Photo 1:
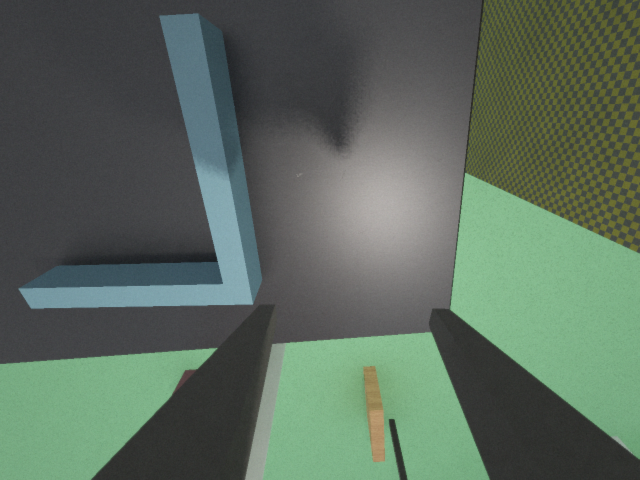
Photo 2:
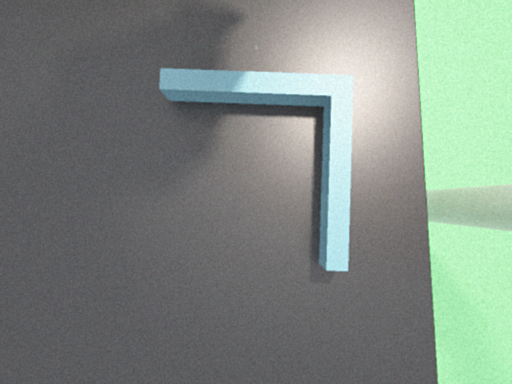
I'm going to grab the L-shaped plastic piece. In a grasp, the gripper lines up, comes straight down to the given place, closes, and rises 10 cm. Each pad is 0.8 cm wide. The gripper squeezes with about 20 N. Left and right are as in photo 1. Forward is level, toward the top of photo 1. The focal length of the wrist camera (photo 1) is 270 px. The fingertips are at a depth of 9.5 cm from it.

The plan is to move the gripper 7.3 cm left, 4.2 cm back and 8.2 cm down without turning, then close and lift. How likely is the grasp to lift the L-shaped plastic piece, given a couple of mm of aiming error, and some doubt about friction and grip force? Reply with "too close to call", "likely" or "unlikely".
too close to call

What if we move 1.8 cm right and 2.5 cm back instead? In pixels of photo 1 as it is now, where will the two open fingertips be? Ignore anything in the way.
[326, 363] and [465, 367]

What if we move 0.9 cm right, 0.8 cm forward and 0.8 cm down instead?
[302, 281] and [450, 285]

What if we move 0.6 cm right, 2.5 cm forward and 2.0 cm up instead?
[279, 287] and [502, 293]

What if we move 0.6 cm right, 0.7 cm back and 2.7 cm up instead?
[282, 399] and [480, 405]

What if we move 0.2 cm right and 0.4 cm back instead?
[281, 320] and [433, 324]

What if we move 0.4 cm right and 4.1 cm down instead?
[298, 255] and [409, 257]

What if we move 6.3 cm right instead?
[456, 314] and [614, 318]
